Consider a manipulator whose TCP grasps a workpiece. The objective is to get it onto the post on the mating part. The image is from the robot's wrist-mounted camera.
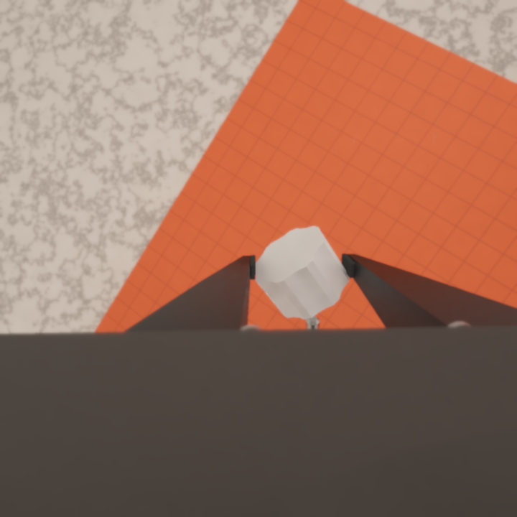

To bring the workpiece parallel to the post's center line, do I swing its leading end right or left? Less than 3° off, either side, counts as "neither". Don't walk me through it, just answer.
left

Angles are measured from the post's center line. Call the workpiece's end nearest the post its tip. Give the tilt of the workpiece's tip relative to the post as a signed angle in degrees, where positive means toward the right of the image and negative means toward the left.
+29°

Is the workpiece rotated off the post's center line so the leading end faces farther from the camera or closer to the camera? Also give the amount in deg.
4° farther

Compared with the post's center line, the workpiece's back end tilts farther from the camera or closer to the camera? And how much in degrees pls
4° closer

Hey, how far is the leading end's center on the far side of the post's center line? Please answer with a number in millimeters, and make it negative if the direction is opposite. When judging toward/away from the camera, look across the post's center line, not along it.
0
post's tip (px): [312, 318]
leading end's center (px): [313, 289]
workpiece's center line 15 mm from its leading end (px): [294, 263]
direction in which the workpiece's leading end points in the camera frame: [0.55, 0.70, 0.45]
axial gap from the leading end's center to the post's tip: 15 mm
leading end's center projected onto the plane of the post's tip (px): [312, 318]
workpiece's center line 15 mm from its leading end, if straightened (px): [313, 258]
